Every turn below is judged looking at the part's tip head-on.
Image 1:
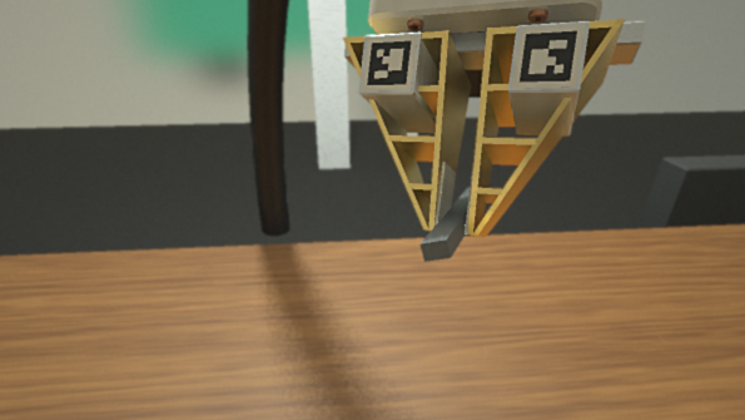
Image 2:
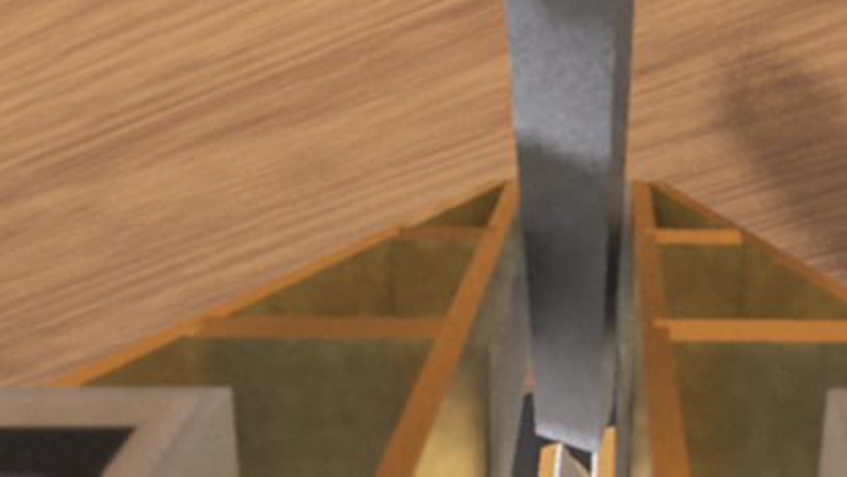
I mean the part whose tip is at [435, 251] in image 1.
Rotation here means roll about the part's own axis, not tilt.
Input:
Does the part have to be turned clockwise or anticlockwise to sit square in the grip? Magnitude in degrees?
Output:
clockwise, 15.7°

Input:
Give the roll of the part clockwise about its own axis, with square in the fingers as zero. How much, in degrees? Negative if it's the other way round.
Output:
-15.7
